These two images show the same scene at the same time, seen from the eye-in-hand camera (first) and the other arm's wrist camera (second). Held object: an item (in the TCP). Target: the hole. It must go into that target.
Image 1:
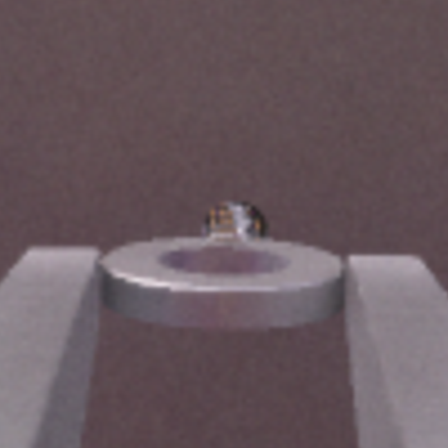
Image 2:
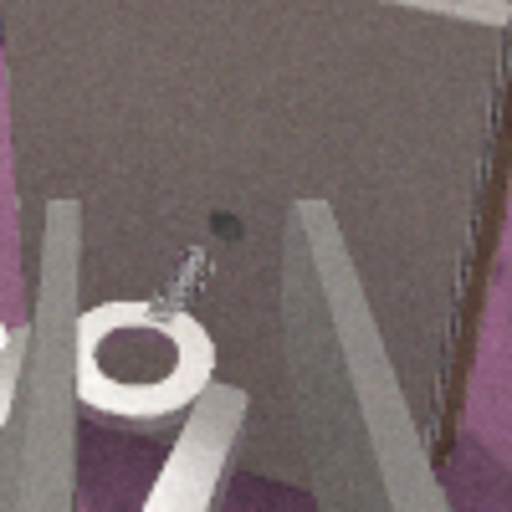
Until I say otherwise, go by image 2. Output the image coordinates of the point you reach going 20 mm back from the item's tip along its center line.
(146, 346)
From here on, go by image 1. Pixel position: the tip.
(232, 229)
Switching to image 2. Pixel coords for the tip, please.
(197, 259)
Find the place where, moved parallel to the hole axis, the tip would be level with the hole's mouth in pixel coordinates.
(223, 212)
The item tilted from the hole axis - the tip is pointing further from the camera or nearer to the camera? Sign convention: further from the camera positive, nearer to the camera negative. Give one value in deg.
3
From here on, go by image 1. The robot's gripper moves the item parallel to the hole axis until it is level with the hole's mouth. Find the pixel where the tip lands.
(233, 204)
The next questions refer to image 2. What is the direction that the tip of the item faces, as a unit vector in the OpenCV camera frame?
[0.42, -0.57, 0.71]
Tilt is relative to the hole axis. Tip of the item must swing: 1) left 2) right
1
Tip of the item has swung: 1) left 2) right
2
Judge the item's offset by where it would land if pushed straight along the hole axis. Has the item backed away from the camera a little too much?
No
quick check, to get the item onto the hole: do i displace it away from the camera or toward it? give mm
away from the camera, 3 mm
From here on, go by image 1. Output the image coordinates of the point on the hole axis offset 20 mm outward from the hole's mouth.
(235, 281)
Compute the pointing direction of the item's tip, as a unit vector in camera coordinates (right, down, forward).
[0.01, -0.17, 0.99]
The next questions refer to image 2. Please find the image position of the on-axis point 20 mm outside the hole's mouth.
(180, 313)
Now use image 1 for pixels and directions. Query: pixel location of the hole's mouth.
(238, 231)
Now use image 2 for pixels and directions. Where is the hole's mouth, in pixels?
(225, 227)
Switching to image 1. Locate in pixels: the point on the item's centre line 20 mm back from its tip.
(225, 271)
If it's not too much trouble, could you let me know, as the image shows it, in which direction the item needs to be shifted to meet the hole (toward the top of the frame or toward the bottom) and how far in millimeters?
Toward the bottom of the frame, 3 mm
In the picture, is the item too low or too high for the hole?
It's too high in the picture.
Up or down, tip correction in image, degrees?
Up 3°
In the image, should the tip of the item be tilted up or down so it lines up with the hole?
up
